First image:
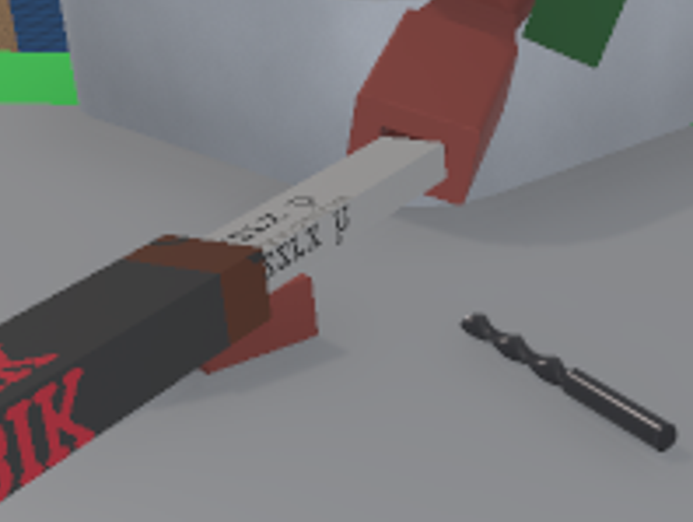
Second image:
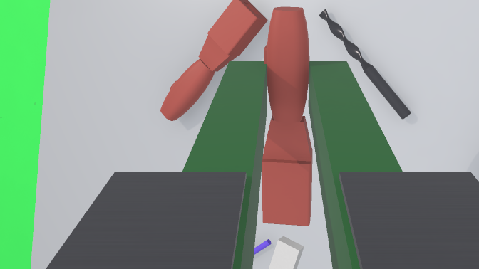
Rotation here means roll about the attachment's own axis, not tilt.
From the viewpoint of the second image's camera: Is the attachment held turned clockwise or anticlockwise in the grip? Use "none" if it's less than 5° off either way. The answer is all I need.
clockwise
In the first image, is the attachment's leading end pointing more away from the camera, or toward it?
toward
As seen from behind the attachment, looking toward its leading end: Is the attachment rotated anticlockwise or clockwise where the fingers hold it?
clockwise
